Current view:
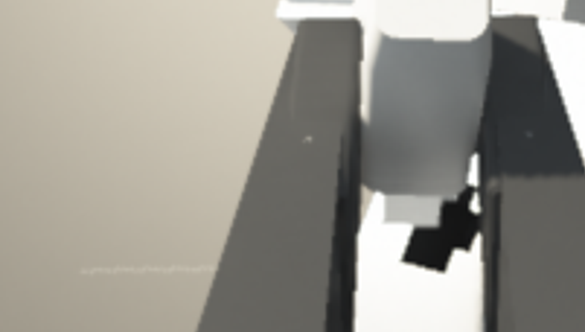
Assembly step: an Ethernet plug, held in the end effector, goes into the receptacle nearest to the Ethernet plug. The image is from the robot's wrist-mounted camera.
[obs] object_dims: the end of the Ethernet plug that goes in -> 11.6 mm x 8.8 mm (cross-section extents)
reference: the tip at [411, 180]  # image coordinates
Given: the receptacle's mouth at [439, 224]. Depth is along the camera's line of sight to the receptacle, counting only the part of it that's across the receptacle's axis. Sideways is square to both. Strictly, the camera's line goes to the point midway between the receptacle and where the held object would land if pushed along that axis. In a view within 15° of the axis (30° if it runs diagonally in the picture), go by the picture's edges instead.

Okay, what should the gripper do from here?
Tilt the Ethernet plug's rear end 18 deg toward the bottom of the picture and 18 deg away from the viewer, pivoting on its tip. Roll it 21 deg clockwise, as seen from its rear end. Shift the Ethernet plug 2 mm toward the bottom of the picture. Then push it straight in.
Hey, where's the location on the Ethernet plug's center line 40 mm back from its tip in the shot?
[427, 20]
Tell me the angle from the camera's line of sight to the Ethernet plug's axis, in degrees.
23 deg
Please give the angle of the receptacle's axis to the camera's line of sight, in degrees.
31 deg
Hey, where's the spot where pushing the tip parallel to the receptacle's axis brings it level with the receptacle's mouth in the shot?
[448, 215]
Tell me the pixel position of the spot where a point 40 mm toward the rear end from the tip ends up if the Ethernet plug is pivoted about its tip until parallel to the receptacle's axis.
[258, 31]
